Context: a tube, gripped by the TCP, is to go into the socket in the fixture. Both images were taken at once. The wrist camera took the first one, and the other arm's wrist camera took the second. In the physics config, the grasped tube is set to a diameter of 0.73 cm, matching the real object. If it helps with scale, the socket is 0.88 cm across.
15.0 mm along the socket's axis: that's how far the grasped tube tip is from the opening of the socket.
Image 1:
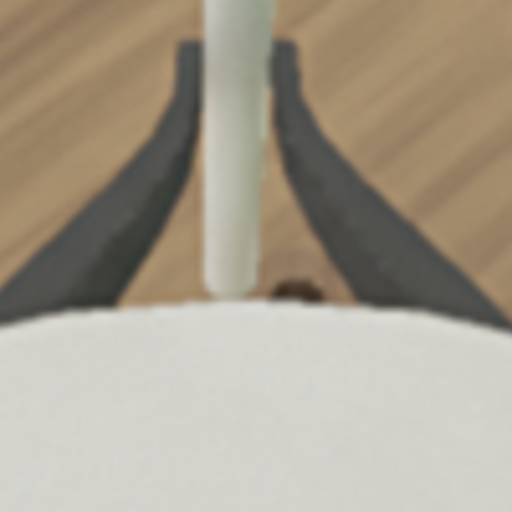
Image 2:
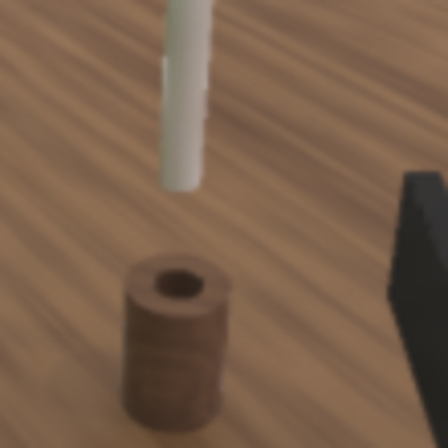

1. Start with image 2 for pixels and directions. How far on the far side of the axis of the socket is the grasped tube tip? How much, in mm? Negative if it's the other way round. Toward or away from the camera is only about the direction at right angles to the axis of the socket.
9.4
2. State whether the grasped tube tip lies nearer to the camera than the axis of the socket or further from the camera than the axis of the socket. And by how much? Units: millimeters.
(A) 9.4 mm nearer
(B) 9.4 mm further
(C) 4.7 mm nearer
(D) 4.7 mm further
B
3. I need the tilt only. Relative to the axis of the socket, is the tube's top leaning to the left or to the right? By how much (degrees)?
0.0°
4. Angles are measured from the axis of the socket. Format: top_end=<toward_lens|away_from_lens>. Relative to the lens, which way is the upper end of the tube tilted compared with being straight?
top_end=toward_lens
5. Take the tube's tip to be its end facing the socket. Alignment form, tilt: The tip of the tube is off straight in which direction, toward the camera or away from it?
The tip is off straight by 2.8° away from the camera.
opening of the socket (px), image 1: [296, 304]
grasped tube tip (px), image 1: [230, 275]
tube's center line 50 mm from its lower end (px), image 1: [235, 113]
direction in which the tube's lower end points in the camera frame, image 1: [-0.02, 0.56, 0.83]
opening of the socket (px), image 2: [178, 283]
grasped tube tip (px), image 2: [179, 180]
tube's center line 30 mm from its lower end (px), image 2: [188, 22]
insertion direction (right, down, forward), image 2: [-0.03, 0.89, 0.45]
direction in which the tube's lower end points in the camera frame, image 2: [-0.03, 0.87, 0.49]
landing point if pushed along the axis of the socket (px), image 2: [174, 252]
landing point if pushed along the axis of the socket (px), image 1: [234, 313]
